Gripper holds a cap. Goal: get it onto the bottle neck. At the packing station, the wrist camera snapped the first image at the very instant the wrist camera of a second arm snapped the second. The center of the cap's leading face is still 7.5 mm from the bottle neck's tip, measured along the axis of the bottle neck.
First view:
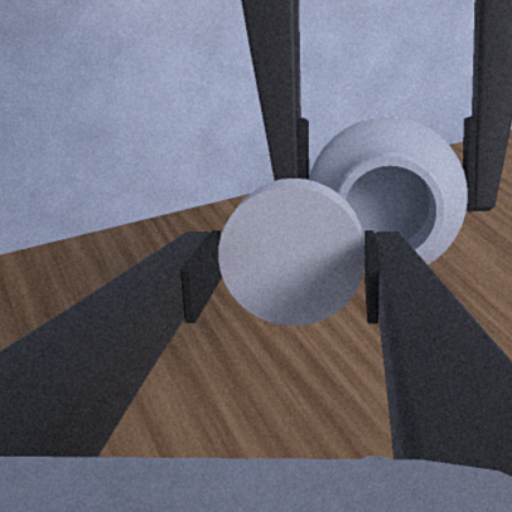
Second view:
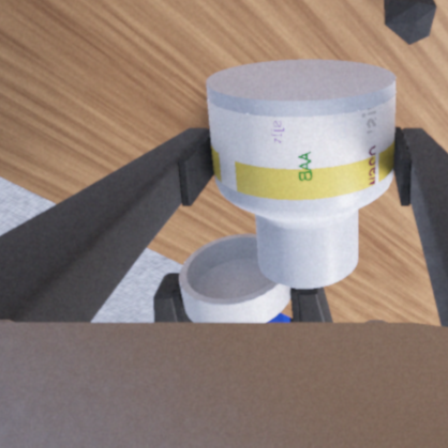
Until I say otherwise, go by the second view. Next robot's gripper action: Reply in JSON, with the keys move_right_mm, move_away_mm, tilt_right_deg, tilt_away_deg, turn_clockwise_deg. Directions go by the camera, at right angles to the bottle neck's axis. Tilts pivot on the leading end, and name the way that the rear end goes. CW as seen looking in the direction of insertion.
{"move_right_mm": 24.0, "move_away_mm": -12.8, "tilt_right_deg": -3, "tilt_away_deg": -5, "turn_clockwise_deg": 0}

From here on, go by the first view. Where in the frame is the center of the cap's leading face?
(295, 245)

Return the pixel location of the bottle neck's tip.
(389, 212)

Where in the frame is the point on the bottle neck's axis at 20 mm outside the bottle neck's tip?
(392, 223)

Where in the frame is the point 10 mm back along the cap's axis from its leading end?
(292, 257)

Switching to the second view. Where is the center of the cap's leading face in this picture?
(235, 265)

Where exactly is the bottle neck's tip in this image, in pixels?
(308, 259)

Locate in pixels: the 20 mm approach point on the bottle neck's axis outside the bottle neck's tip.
(310, 311)

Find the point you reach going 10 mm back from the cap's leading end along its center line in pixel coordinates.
(239, 288)

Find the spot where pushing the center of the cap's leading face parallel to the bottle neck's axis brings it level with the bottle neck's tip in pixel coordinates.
(234, 246)

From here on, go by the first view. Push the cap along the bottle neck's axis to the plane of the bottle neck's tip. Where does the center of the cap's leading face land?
(298, 240)

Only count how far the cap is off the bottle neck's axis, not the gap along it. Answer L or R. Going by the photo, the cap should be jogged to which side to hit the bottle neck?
R

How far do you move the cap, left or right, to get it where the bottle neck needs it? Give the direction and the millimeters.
25.9 mm right
